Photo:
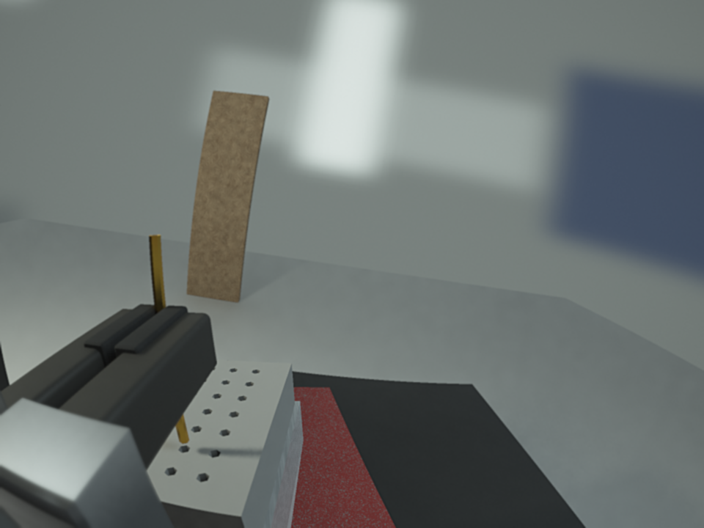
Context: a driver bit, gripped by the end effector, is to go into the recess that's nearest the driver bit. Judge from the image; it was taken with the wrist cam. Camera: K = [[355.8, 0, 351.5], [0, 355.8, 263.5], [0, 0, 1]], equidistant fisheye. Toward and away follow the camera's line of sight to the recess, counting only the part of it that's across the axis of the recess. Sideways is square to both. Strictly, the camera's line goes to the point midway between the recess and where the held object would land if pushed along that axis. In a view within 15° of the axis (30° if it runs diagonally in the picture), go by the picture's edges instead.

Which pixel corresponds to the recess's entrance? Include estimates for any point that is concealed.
(184, 449)

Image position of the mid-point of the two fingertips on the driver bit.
(167, 336)

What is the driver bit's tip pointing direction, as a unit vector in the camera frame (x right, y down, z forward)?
[0.00, 0.99, 0.13]

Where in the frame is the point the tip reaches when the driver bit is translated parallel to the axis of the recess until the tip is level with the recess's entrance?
(186, 449)

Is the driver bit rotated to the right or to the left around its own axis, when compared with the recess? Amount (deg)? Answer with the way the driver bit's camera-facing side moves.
Unclear from this view: somewhere between 11 degrees left and 25 degrees right. A closer look or another angle would help.

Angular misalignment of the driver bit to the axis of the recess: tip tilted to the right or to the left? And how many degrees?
2 degrees left

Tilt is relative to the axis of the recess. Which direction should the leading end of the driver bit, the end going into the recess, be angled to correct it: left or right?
right

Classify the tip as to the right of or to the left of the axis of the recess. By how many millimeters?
0.8 mm right

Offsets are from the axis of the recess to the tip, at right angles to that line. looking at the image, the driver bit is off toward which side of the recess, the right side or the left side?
the right side

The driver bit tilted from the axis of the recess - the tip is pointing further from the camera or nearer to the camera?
nearer

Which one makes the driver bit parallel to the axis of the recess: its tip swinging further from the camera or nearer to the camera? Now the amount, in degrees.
3 degrees further
